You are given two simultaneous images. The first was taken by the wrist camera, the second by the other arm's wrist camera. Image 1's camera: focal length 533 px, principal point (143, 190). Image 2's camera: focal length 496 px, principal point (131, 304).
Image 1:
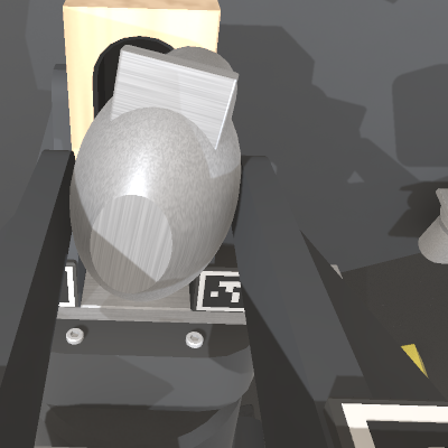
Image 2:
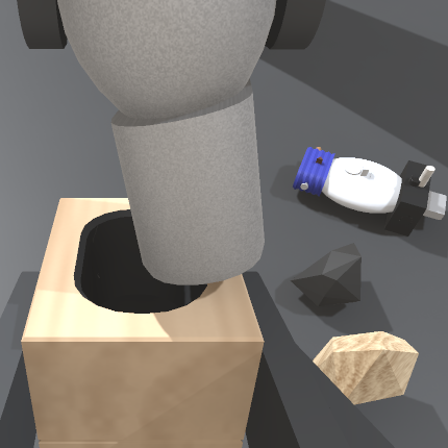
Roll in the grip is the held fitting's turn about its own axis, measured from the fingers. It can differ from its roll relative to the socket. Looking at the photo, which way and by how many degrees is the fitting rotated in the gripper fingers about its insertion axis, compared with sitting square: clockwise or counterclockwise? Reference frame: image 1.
clockwise, 9°

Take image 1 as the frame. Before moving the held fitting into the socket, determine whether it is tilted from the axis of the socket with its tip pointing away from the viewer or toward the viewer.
Away

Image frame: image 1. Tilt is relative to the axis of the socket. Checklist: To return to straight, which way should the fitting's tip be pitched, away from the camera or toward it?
The tip should be pitched 6° toward the camera.

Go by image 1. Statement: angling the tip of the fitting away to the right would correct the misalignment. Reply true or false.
false

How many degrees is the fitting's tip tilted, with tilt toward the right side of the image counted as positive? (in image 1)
12°

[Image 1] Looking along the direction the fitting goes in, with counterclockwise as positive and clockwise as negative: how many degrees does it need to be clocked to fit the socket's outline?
9°

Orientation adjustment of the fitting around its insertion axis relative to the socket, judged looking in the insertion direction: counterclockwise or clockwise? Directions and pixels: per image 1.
counterclockwise
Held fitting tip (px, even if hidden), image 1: (187, 114)
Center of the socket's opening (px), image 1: (139, 108)
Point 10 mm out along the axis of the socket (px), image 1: (138, 130)
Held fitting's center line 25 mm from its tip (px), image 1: (165, 164)
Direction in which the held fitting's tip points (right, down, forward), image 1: [0.23, -0.49, 0.84]
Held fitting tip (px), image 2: (204, 238)
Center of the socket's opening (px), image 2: (140, 252)
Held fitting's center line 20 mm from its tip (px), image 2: (186, 112)
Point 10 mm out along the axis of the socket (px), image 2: (140, 196)
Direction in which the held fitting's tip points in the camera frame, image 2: [0.21, 0.83, 0.51]
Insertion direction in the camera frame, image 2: [0.00, 0.80, 0.59]
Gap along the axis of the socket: 2 mm
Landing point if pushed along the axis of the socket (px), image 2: (203, 251)
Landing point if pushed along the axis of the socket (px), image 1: (186, 108)

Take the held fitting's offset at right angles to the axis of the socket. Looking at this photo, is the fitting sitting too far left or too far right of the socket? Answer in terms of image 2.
It's sitting too far right.

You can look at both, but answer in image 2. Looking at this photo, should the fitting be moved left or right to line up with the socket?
It should be moved left.

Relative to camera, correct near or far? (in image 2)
Near
